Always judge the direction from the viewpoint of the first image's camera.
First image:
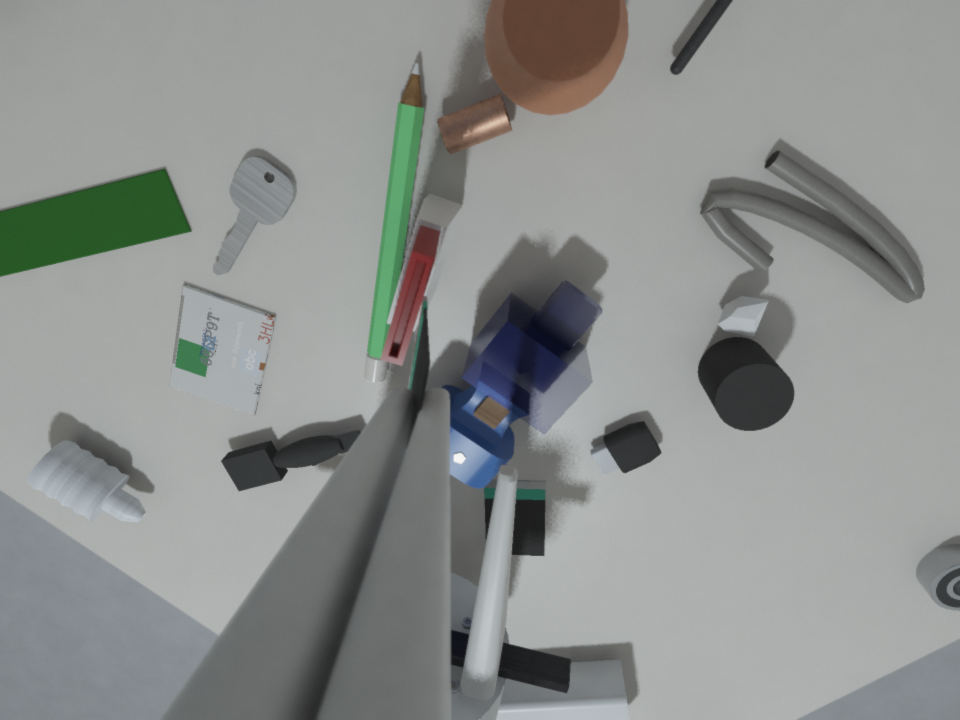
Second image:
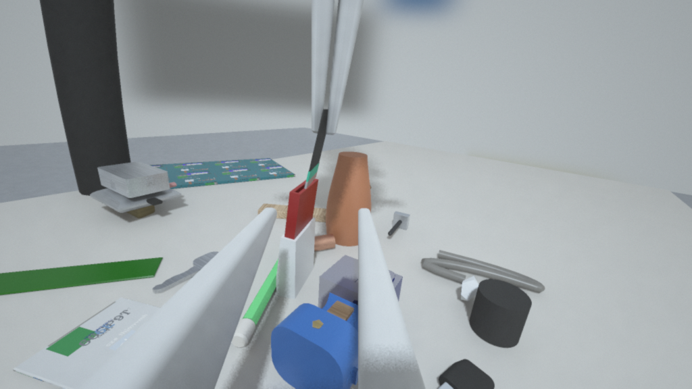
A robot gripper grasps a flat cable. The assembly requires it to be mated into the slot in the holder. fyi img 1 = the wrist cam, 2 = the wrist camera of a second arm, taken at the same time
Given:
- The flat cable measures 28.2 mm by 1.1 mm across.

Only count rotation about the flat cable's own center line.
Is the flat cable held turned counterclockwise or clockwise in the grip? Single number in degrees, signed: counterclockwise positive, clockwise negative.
-12
